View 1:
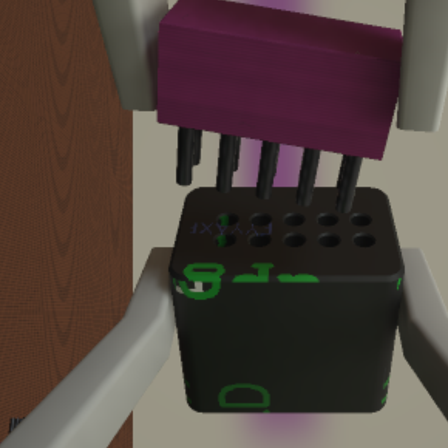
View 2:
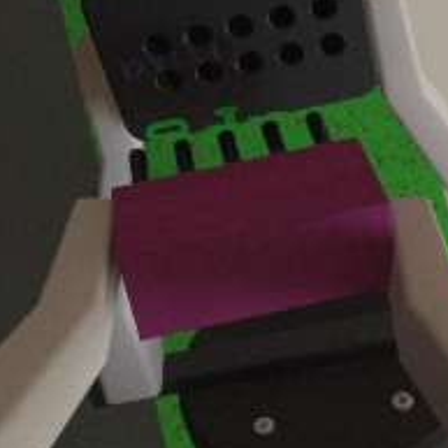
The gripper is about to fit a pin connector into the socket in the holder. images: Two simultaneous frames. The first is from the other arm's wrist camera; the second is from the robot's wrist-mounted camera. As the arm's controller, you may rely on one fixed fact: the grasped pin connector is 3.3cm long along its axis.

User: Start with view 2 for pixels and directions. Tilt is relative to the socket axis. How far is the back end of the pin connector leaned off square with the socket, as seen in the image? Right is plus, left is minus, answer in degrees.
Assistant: 8°

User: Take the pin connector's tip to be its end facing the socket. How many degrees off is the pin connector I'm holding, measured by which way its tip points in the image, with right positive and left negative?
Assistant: -8°

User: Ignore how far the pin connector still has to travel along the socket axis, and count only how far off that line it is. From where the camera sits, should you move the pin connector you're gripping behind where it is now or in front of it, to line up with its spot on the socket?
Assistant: In front

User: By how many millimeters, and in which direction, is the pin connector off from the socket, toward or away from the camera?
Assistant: 11.6 mm away from the camera

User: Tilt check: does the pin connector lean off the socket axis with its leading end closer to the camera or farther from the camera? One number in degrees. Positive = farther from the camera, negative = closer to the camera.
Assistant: 2

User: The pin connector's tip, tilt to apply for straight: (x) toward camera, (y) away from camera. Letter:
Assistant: x

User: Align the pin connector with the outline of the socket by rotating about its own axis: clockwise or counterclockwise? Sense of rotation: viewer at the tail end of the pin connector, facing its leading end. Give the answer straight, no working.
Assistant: Counterclockwise

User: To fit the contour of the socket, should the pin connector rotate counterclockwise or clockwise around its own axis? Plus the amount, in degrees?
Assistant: Counterclockwise, 5 degrees

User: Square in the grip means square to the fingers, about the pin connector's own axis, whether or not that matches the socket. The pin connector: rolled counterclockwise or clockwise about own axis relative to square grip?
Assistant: Counterclockwise

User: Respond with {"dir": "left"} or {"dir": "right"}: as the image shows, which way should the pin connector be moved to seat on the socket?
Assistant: {"dir": "right"}
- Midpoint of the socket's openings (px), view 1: (294, 229)
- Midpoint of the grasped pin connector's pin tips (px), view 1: (265, 184)
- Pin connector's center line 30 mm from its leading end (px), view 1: (285, 42)
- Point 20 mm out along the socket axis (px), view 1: (294, 155)
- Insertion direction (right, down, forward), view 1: [0.00, 0.82, 0.58]
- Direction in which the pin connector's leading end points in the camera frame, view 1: [-0.14, 0.81, 0.57]
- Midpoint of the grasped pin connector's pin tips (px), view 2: (229, 155)
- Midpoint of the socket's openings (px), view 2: (244, 45)
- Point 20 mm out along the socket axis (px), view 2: (248, 101)
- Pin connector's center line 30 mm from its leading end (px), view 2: (258, 260)
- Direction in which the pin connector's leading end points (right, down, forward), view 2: [-0.16, -0.55, 0.82]
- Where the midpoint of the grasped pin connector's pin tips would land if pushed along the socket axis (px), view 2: (227, 98)
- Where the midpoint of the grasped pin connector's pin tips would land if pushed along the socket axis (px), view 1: (267, 258)
